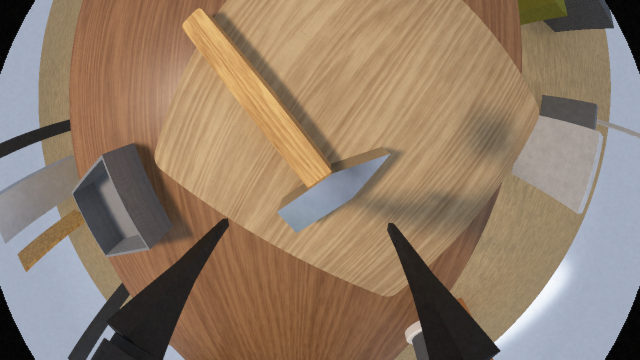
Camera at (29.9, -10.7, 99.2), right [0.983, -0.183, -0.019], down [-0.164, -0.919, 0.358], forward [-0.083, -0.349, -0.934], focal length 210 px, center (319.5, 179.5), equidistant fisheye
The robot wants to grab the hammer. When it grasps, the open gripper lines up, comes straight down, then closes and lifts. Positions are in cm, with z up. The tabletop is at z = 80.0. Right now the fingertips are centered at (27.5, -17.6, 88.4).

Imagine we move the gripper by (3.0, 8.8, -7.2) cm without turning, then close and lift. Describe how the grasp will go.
A finger hits the hammer on the way in.
